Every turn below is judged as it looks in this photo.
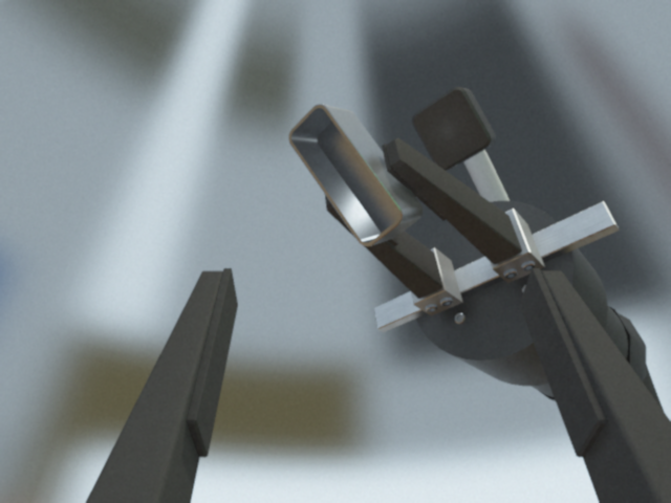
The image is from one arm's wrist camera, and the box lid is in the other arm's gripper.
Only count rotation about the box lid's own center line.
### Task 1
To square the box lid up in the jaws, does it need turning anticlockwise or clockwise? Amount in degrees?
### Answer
clockwise, 9 degrees
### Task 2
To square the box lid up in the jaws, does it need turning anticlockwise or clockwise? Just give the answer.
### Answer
clockwise
